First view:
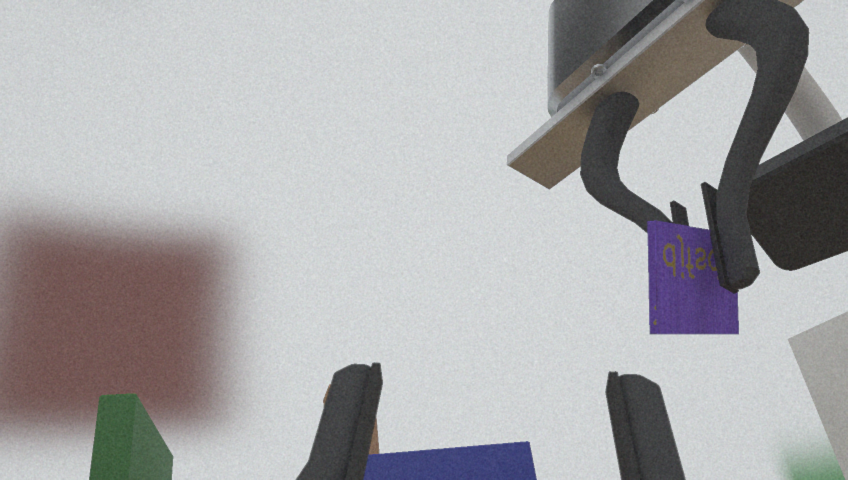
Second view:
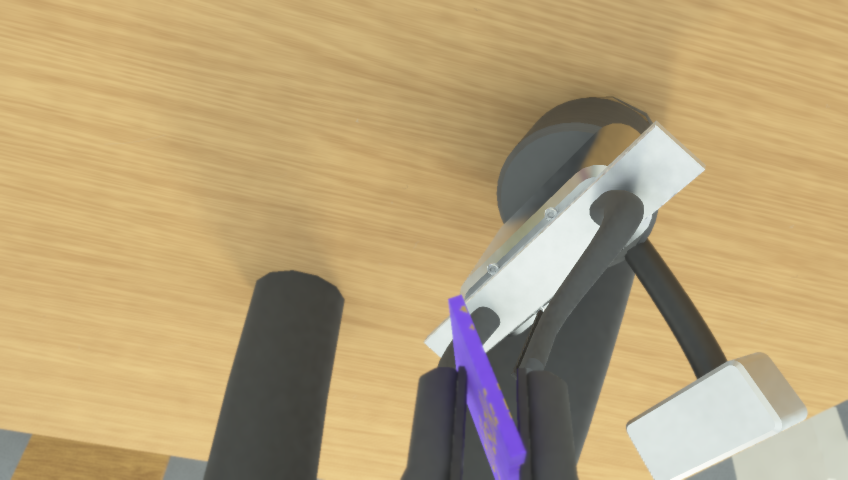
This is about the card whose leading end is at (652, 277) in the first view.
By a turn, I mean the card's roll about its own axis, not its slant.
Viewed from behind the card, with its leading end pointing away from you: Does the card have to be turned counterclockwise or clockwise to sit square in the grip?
Clockwise
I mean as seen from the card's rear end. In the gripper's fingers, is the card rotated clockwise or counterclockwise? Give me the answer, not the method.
Counterclockwise
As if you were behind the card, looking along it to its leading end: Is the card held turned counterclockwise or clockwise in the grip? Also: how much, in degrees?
22° counterclockwise
